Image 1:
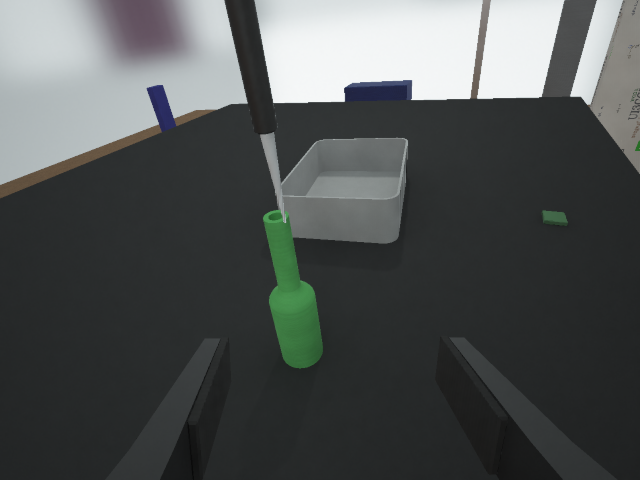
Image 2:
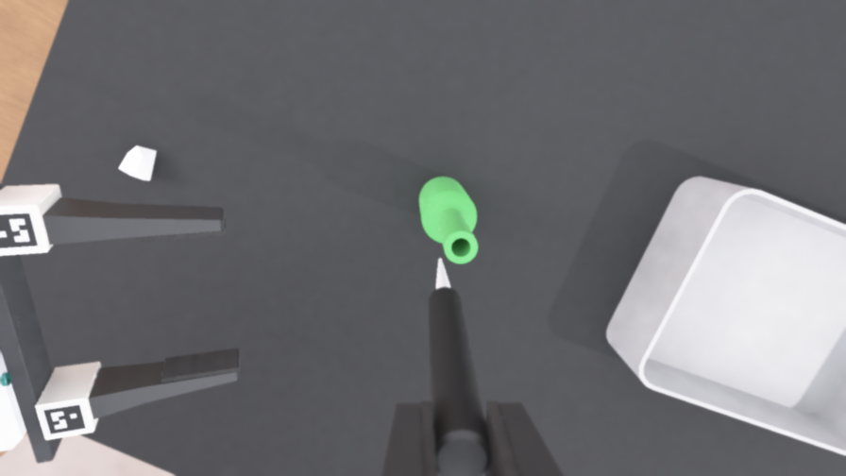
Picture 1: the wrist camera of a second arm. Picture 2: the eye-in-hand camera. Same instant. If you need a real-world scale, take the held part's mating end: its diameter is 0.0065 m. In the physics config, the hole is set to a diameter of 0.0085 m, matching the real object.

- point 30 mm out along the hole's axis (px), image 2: (469, 269)
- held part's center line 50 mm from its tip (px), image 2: (444, 302)
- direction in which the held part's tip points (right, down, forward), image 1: [0.13, 0.82, 0.56]
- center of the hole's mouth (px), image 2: (461, 247)

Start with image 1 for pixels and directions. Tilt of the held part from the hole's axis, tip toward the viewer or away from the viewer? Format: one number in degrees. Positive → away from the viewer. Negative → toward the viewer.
2

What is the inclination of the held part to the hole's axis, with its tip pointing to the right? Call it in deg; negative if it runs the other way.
1
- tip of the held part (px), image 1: (285, 222)

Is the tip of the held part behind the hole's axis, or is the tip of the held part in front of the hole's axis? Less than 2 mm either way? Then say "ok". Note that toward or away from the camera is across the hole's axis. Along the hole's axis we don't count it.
in front
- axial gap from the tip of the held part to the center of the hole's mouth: 0.6 mm
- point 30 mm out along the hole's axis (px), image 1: (265, 165)
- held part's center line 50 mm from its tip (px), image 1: (265, 129)
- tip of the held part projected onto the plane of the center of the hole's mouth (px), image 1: (285, 223)
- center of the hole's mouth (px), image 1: (275, 216)
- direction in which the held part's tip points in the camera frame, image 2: [0.00, -0.24, 0.97]
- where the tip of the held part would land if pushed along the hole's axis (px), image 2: (440, 259)

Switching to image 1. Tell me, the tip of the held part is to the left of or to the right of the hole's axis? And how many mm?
right, 4.3 mm

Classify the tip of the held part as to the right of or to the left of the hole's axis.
right
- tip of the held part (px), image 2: (440, 259)

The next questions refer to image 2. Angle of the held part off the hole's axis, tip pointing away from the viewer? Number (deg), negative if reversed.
1
